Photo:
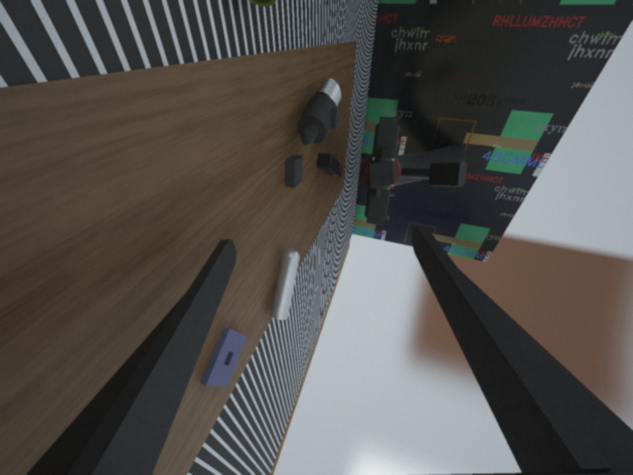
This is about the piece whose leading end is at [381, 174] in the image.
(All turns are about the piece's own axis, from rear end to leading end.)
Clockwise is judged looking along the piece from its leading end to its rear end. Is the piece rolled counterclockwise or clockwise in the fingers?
Counterclockwise
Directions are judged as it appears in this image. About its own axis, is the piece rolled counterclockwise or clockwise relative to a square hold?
Counterclockwise
